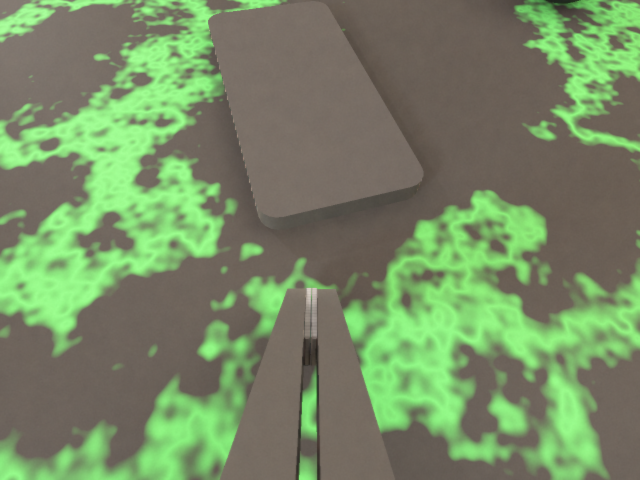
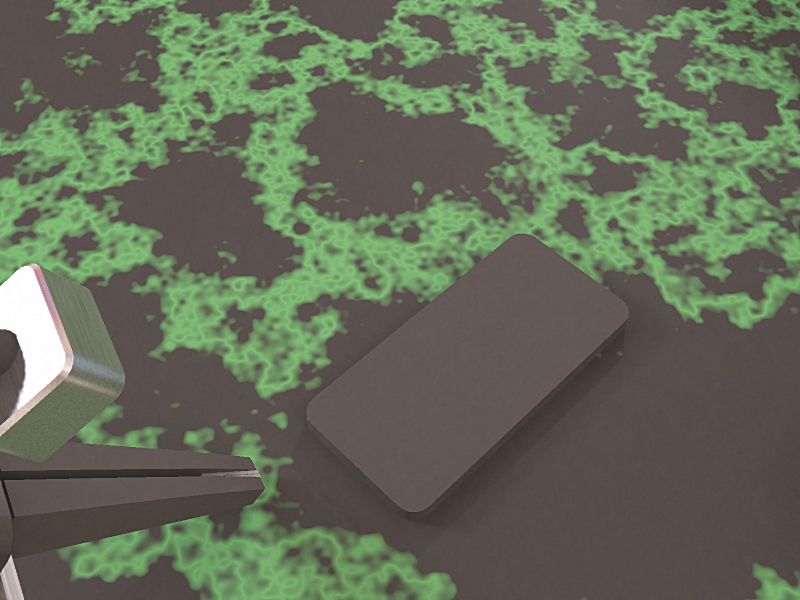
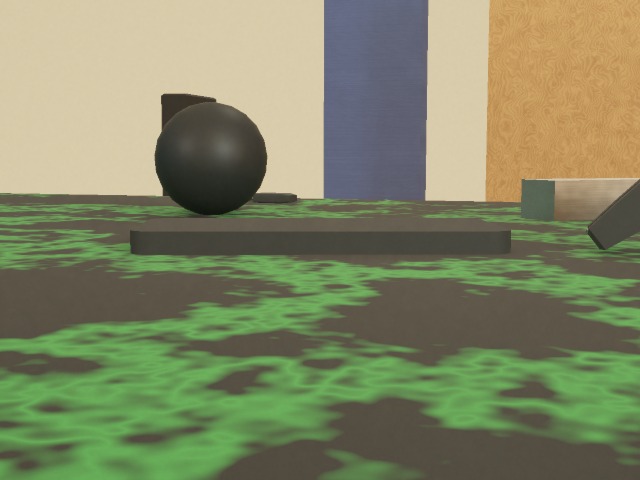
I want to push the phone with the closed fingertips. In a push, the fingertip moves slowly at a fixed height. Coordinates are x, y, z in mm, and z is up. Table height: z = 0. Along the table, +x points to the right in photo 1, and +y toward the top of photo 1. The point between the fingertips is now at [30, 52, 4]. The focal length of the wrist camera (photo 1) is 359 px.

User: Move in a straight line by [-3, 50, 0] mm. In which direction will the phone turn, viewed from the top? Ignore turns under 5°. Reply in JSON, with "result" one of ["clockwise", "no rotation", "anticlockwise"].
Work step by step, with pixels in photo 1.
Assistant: The push goes from [311, 299] to [305, 184].
In photo 1, it goes mostly up.
The center of mass is at [299, 92].
The push's line passes through the center of mass.
Pushing up, through the center of mass, slides it with almost no turn.
Answer: {"result": "no rotation"}

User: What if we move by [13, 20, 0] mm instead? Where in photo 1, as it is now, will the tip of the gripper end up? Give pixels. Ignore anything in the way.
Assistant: [346, 249]
